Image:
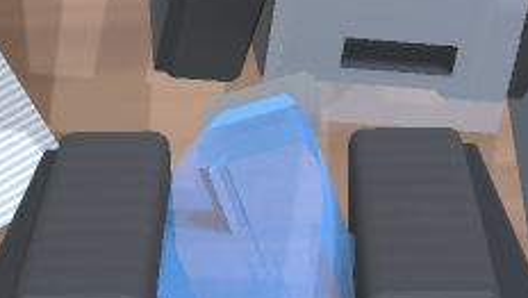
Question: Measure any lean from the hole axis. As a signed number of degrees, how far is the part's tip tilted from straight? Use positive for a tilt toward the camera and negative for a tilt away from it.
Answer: -3°
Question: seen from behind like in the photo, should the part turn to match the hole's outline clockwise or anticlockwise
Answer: clockwise
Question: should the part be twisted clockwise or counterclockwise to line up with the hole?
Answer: clockwise
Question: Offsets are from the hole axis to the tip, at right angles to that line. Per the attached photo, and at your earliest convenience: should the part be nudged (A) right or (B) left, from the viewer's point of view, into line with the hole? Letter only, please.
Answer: A
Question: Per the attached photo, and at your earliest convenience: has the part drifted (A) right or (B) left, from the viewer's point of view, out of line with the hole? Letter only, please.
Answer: B
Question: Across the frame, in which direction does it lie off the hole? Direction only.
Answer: left
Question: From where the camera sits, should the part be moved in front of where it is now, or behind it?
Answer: behind
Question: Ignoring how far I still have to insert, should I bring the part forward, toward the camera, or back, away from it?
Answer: I should bring it back.
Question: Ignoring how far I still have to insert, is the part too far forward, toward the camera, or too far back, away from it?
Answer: It's too far forward.
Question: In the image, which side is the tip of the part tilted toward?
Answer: Right
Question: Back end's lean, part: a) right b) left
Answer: b
